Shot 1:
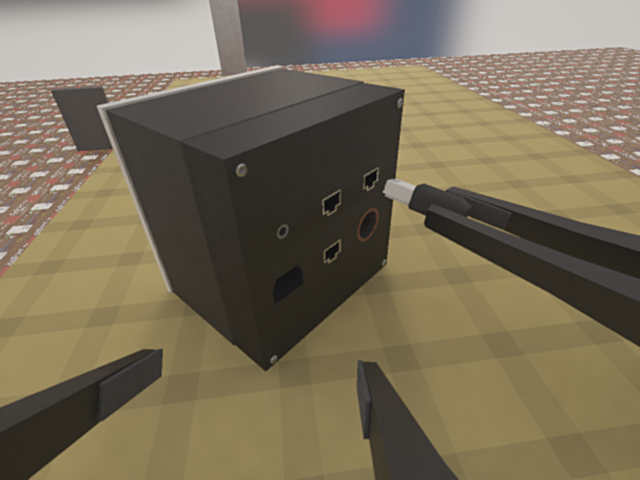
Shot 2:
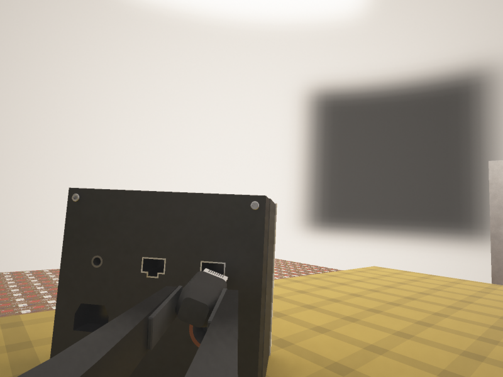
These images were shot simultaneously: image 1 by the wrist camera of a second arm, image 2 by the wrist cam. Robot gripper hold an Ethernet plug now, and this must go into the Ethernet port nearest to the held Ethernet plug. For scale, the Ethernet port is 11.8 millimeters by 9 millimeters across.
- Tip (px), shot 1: (389, 185)
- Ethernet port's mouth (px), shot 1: (371, 178)
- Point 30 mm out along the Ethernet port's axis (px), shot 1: (422, 195)
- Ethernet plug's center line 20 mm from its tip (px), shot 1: (425, 199)
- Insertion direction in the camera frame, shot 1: [-0.75, -0.37, 0.55]
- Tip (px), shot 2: (214, 278)
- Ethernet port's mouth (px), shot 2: (212, 269)
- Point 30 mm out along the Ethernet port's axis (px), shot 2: (194, 280)
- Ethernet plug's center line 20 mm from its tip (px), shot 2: (205, 292)
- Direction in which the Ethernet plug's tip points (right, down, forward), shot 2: [0.05, 0.01, 1.00]
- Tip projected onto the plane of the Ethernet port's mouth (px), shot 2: (219, 275)
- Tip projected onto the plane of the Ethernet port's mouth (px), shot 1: (374, 180)
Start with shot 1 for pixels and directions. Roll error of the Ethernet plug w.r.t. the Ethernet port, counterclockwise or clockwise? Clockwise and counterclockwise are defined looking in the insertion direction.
Clockwise
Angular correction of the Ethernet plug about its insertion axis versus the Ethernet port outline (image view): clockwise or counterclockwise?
counterclockwise
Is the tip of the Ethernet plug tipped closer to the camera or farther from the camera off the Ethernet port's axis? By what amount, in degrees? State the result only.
6° closer
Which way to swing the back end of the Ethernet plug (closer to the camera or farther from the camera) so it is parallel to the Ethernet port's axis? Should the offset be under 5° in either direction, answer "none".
Closer
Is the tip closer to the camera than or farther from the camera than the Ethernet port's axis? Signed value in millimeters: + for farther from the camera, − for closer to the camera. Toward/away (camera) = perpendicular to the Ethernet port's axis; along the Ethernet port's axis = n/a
4.4
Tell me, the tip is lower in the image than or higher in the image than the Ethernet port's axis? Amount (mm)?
0.4 mm lower
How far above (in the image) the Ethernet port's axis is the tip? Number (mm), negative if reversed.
-0.4
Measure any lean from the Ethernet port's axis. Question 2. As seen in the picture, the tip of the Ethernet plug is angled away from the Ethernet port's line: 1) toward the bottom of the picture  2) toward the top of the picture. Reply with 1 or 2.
2
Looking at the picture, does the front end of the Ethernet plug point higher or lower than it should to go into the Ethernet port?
higher
